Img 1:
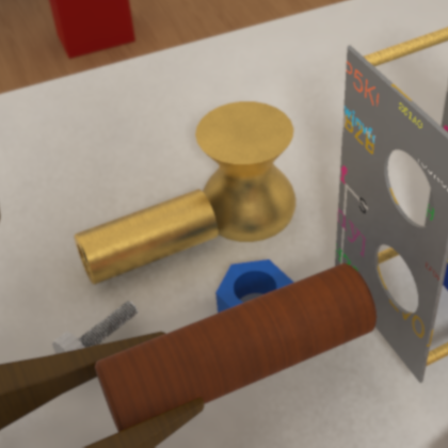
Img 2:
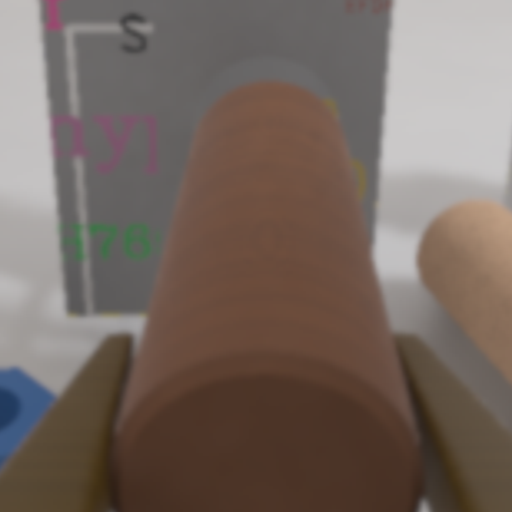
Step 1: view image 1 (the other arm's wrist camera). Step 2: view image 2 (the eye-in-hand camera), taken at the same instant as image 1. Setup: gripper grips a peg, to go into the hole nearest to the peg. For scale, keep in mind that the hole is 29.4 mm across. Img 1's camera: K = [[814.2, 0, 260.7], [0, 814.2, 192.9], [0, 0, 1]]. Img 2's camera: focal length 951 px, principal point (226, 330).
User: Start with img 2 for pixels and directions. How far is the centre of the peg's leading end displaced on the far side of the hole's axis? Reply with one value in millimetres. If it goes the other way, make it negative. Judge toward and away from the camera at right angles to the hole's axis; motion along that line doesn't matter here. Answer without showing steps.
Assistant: +0.2

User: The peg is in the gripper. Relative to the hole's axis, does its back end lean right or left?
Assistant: Left

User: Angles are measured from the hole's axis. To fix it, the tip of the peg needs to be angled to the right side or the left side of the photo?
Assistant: It needs to be angled to the left side.

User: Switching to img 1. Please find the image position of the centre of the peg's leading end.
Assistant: (359, 296)

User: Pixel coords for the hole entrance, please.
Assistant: (395, 279)

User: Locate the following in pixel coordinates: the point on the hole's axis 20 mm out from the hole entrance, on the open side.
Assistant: (353, 298)

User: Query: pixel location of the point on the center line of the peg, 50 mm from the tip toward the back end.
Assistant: (242, 344)

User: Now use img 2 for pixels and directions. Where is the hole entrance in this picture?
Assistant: (265, 130)

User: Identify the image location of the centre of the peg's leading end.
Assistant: (269, 157)

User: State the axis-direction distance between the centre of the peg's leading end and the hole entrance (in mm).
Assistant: 17.2 mm

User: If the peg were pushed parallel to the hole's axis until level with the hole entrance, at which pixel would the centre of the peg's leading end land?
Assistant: (265, 131)

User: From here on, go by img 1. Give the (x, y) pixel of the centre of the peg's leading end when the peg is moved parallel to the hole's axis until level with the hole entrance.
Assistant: (395, 279)
